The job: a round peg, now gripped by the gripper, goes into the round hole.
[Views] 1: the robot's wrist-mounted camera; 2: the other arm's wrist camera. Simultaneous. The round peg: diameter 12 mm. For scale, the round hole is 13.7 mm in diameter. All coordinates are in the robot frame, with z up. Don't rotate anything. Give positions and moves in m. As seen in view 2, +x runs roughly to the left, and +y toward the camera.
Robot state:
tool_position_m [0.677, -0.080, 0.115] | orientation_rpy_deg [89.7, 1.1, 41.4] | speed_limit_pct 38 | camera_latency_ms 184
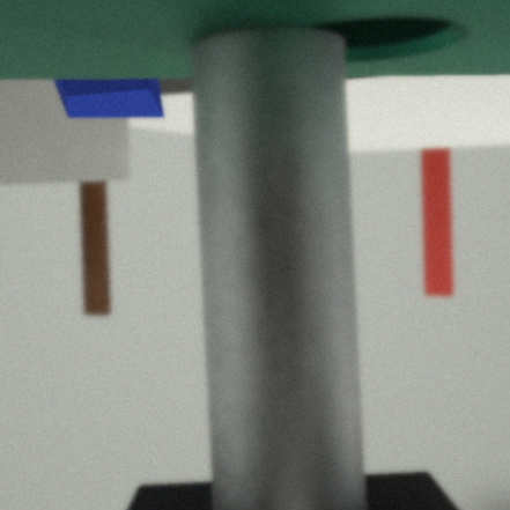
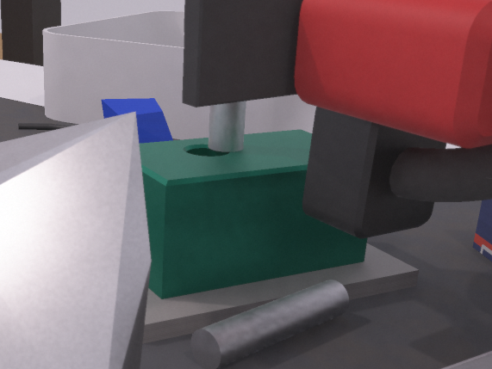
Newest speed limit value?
38%
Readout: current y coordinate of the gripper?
-0.080
